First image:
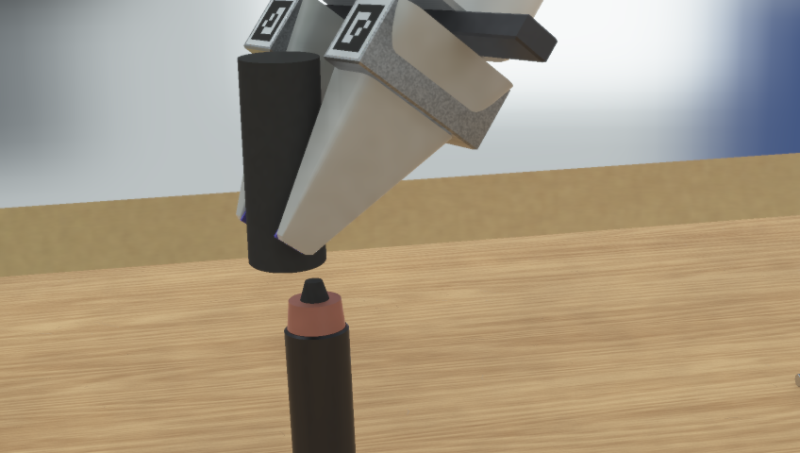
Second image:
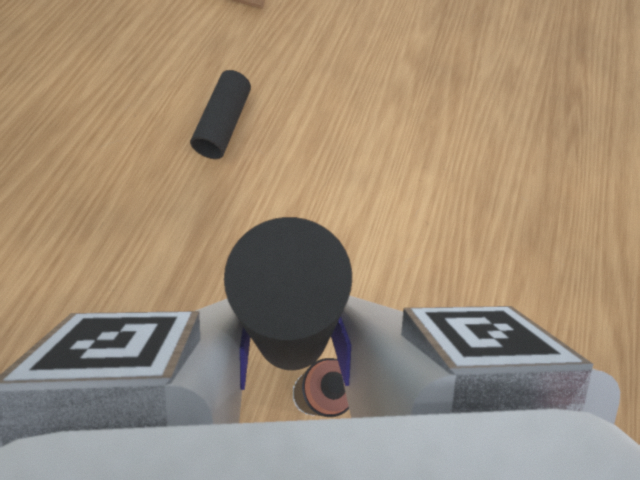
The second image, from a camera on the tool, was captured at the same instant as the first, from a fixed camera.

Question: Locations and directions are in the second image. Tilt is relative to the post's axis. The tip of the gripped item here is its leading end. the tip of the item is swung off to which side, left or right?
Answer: right

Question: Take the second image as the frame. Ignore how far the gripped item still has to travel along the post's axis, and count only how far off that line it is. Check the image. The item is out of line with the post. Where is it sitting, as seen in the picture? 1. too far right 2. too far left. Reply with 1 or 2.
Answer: 2

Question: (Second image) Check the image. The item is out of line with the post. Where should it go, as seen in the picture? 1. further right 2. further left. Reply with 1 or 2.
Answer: 1

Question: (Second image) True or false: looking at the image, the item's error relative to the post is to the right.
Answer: False

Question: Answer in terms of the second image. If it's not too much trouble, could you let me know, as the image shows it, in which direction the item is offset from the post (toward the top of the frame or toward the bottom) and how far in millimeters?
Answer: Toward the top of the frame, 12.3 mm

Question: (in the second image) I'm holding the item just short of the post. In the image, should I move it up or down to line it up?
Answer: down

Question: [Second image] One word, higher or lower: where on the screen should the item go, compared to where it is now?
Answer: lower
